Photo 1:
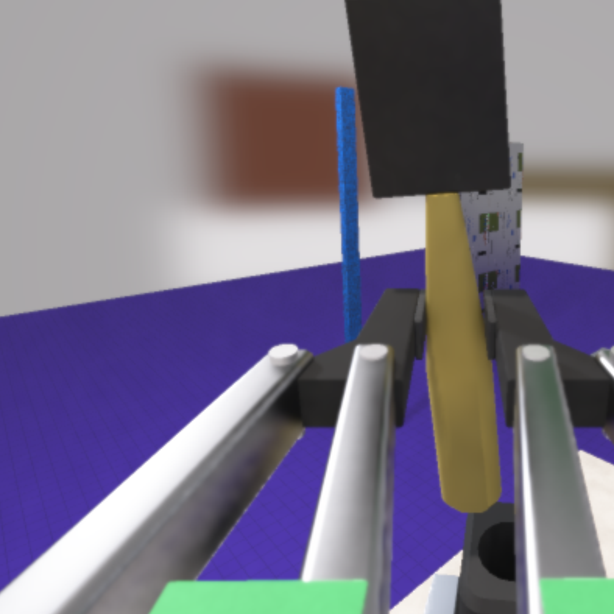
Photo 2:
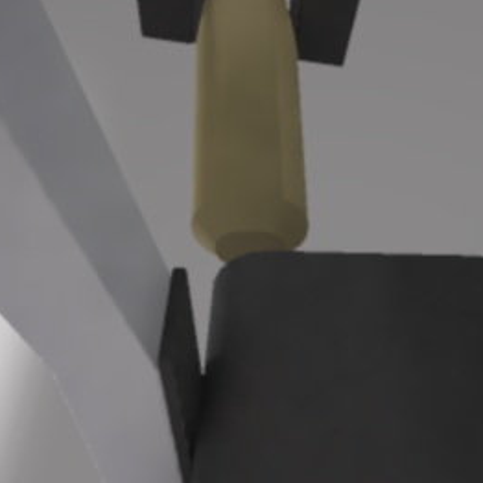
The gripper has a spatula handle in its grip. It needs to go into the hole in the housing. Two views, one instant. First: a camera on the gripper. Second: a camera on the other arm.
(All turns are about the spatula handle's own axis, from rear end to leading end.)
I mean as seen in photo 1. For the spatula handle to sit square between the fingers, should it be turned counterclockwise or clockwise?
Counterclockwise

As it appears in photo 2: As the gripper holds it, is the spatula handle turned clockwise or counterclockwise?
Counterclockwise

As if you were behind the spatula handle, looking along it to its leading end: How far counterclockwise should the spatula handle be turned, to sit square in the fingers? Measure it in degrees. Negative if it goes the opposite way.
+4

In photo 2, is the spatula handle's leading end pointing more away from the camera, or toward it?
Toward
